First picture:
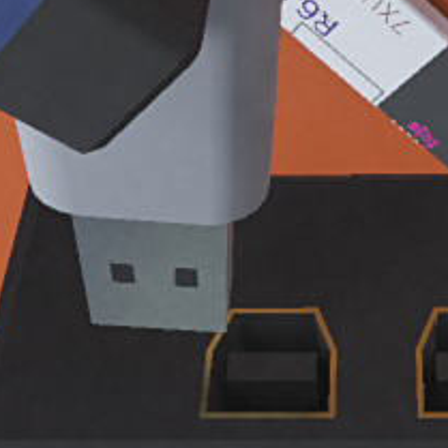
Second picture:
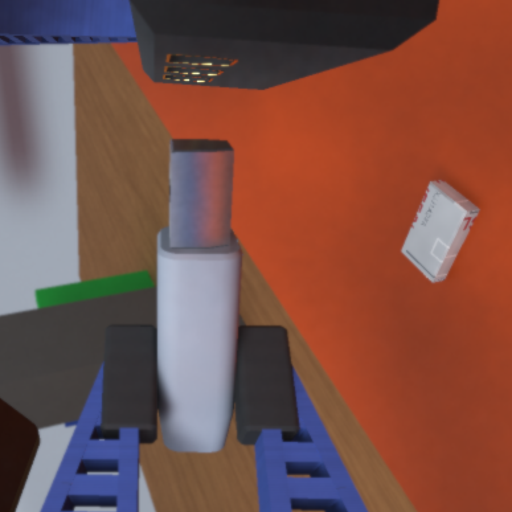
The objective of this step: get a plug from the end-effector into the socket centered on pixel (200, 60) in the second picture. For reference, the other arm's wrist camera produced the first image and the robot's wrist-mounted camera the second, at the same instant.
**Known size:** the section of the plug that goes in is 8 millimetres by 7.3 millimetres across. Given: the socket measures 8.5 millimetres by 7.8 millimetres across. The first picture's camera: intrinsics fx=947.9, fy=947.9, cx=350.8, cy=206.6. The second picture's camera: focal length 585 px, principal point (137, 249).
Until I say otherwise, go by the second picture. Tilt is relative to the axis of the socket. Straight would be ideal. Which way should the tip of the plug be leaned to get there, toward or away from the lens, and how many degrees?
Away from the lens, 8°
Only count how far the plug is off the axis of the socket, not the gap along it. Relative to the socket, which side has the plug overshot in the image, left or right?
Right
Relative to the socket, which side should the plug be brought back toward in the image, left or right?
Left
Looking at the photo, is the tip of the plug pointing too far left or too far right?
It's pointing too far left.
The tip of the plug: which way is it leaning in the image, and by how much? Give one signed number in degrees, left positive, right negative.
4°
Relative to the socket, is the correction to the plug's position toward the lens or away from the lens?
Away from the lens
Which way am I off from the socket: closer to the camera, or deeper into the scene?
Closer to the camera.
